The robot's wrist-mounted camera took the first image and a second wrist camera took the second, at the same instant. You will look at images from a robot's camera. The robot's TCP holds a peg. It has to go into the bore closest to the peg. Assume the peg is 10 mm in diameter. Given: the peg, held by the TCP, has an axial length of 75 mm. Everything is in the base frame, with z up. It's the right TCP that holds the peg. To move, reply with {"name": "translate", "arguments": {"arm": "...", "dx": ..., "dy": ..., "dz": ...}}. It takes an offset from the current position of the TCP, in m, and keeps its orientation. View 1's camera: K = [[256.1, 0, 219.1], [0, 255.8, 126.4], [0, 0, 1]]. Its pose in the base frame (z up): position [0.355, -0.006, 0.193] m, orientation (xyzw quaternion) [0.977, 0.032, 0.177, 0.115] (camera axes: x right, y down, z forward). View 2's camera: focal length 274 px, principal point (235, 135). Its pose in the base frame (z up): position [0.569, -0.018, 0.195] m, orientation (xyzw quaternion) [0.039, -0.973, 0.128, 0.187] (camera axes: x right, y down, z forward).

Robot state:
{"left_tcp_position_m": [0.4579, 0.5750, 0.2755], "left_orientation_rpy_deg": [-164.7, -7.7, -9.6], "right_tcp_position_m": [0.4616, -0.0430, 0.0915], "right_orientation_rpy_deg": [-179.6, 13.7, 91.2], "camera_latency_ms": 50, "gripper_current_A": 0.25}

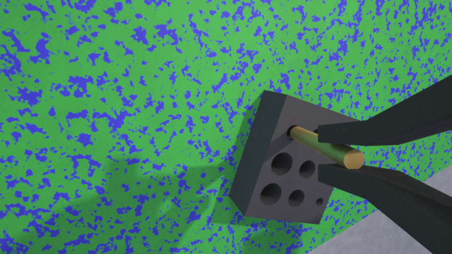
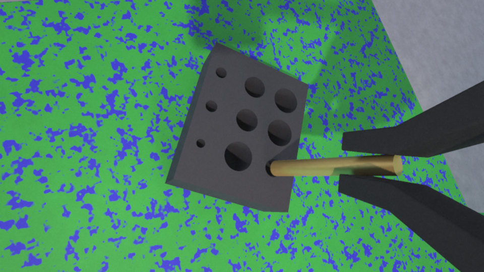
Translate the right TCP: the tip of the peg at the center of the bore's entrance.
{"name": "translate", "arguments": {"arm": "right", "dx": -0.0002, "dy": -0.0006, "dz": -0.0037}}
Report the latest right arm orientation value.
[-179.6, 13.7, 91.2]
